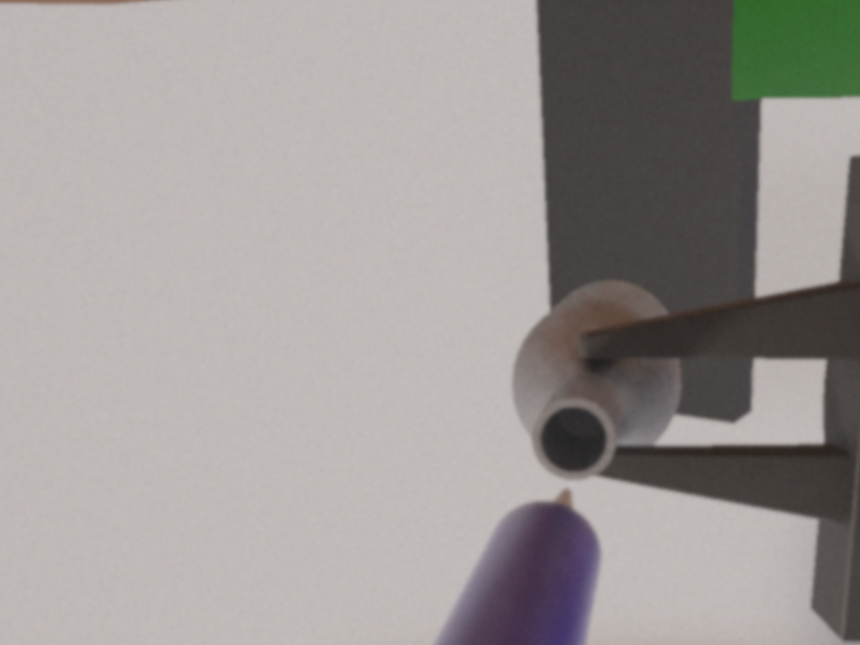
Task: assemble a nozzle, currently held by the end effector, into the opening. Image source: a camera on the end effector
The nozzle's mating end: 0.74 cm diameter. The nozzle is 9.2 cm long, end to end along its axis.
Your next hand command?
Shift the nozzle 5 mm toward the top of the picture. Then guide it straight in.
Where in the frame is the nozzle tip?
[566, 493]
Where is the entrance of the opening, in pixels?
[573, 439]
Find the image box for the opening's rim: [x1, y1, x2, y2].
[540, 406, 607, 472]
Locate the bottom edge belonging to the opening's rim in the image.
[573, 472]
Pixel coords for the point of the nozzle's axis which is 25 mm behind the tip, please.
[547, 548]
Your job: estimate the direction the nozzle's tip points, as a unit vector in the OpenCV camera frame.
[0.09, -0.27, 0.96]
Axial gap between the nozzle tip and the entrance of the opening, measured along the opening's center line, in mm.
Unclear when looking along the axis: roughly 1 to 18 mm. A side view would help.
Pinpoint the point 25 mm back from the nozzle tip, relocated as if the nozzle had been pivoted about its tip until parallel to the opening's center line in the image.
[548, 546]
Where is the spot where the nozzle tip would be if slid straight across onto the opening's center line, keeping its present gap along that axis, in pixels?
[565, 459]
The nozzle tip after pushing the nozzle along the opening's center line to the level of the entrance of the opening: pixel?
[574, 471]
